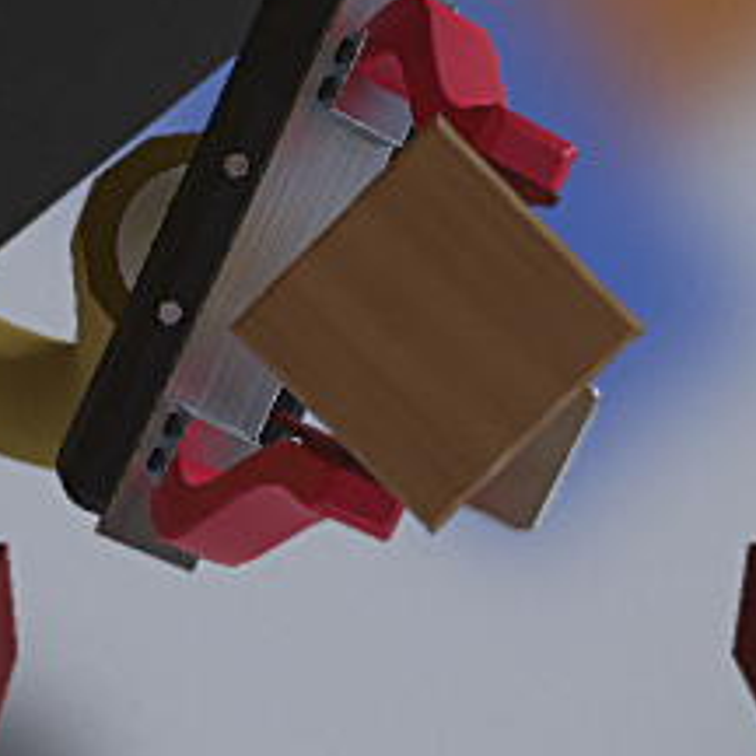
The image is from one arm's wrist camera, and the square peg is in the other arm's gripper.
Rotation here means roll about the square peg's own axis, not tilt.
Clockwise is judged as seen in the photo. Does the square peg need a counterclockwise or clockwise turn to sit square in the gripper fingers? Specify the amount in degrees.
20° counterclockwise
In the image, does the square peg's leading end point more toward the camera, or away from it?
toward
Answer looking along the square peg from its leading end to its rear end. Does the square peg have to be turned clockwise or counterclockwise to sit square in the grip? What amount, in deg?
20° counterclockwise
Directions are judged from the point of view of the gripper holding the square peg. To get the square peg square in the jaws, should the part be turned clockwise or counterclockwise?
clockwise
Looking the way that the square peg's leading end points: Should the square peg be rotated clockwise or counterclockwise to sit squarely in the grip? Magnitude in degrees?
20° clockwise
